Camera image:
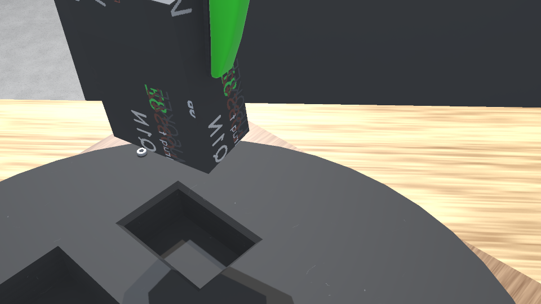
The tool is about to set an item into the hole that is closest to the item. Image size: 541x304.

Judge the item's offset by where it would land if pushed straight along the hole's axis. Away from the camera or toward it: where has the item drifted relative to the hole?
Away from it
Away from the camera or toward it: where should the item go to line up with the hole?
Toward it
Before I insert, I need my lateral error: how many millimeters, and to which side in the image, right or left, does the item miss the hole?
5 mm, right
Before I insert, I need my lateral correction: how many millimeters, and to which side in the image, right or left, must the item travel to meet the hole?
5 mm, left
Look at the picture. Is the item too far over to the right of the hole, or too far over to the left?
right
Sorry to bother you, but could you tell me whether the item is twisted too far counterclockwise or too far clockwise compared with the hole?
Counterclockwise
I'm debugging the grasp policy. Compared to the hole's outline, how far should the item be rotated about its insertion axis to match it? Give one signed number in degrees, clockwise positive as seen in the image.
11°
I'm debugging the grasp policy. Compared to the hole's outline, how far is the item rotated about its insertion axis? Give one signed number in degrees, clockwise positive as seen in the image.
-11°
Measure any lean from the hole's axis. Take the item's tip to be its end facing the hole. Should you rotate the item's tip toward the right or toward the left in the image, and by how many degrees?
Toward the left, 2°
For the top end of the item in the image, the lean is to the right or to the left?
left
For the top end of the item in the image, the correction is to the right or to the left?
right
